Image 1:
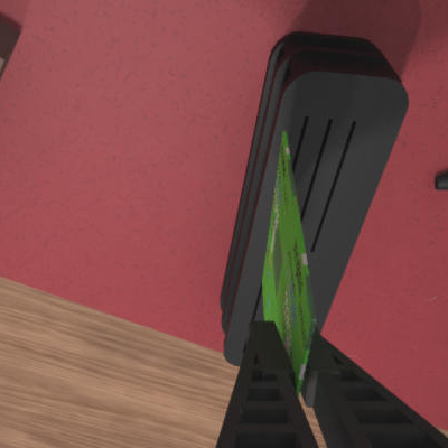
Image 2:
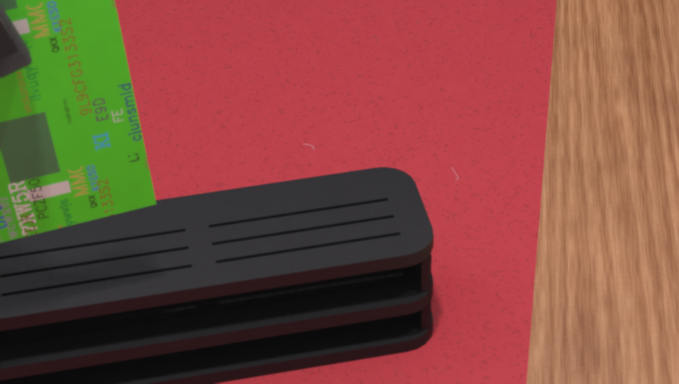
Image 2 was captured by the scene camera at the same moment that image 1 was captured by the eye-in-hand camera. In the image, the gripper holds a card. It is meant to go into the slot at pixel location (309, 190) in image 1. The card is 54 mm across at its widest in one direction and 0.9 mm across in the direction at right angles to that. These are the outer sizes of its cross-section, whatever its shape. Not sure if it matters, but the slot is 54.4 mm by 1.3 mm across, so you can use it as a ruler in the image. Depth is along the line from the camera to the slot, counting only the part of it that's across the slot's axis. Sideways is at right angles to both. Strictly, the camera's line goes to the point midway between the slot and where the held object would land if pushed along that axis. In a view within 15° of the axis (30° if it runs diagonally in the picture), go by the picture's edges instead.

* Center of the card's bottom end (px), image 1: (272,213)
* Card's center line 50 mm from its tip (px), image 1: (282,310)
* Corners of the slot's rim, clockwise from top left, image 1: (328,121), (332,122), (294,248), (291,248)
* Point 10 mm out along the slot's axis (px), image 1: (314,205)
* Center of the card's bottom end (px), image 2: (57,228)
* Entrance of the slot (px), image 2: (95,261)
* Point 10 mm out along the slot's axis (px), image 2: (90,235)
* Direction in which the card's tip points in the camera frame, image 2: [0.07, 0.72, 0.69]
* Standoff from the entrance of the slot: 29.7 mm
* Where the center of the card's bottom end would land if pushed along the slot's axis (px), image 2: (73,309)
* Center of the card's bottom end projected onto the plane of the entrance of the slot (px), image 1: (263,167)

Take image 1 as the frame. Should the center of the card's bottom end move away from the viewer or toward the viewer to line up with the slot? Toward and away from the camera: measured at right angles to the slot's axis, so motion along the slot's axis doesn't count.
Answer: Away

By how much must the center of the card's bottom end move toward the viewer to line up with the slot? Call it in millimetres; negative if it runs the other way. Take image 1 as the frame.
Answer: -14.9

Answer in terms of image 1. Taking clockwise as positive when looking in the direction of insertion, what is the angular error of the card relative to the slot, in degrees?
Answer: -5°

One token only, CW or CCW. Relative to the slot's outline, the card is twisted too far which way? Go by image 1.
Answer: CCW

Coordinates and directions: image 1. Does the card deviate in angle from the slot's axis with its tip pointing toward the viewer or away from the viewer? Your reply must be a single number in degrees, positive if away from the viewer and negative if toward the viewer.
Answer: +4

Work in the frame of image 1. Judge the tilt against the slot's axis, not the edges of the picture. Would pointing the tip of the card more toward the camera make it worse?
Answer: No

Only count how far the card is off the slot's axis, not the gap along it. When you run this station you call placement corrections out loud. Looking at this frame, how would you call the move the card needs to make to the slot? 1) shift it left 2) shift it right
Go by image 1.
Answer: 2

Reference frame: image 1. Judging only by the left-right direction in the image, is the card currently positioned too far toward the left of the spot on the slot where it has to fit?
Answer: Yes

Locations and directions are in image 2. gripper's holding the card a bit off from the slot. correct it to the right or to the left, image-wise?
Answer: to the right

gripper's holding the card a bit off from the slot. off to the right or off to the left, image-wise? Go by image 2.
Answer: to the left
